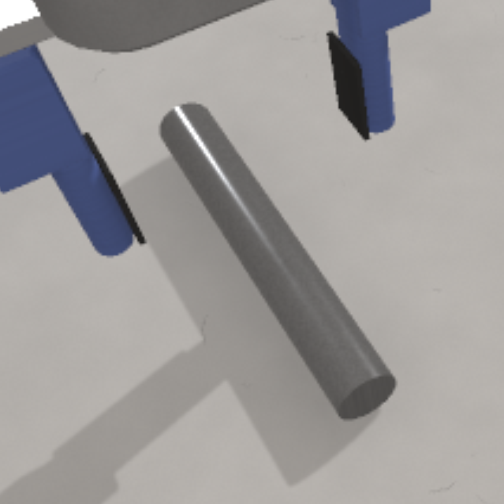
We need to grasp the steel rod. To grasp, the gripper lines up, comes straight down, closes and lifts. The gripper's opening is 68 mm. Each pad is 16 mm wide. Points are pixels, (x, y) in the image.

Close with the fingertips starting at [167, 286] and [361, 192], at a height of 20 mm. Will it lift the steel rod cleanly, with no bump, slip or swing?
No
